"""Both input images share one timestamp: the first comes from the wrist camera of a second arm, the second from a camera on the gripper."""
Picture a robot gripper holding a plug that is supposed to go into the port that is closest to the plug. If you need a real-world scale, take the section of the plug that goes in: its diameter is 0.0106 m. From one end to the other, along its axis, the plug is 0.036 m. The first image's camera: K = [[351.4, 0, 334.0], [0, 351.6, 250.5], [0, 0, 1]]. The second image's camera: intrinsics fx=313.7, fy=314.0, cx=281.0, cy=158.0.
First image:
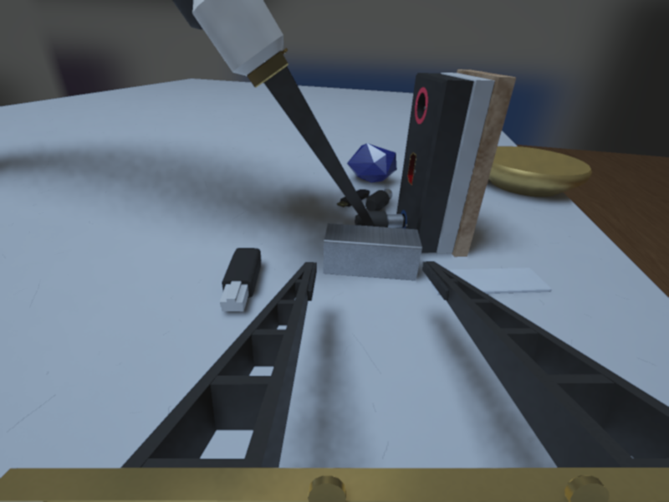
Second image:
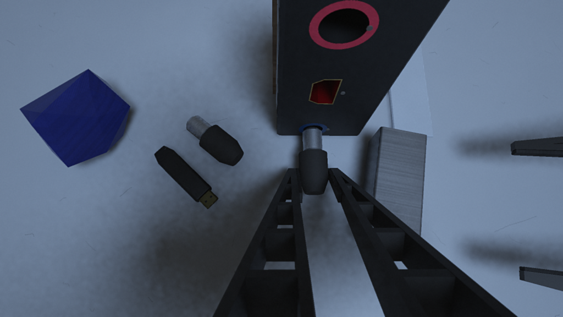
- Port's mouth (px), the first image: (403, 220)
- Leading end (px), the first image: (402, 221)
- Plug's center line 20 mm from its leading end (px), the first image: (376, 221)
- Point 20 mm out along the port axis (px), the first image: (377, 220)
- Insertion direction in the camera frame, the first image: [0.99, -0.03, 0.13]
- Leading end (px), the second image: (312, 129)
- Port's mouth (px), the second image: (313, 129)
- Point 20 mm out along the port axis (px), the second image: (314, 163)
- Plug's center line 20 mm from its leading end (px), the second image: (313, 164)
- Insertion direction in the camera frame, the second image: [0.00, -0.95, 0.31]
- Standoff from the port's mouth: 0.2 mm
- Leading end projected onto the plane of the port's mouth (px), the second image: (312, 129)
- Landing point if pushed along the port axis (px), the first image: (403, 221)
